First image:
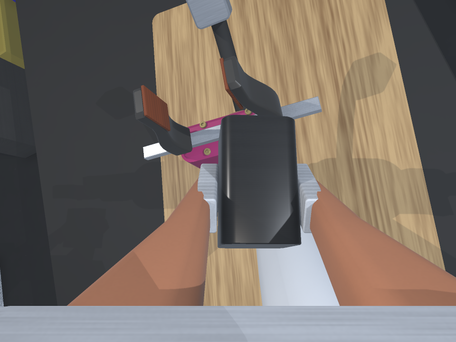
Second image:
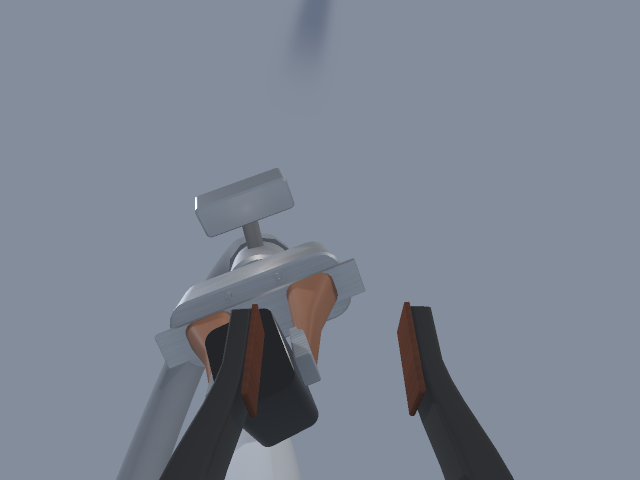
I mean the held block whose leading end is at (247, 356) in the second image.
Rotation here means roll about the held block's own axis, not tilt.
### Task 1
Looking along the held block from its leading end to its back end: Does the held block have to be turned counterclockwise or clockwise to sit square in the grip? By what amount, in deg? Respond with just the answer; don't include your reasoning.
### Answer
clockwise, 4°
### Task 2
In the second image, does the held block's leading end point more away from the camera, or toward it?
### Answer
toward
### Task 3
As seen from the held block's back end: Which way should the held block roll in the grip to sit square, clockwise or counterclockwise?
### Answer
counterclockwise
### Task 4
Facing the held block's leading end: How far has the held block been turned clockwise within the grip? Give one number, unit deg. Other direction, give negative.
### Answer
-4
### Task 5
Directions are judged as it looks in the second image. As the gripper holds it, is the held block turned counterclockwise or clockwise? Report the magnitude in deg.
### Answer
counterclockwise, 4°
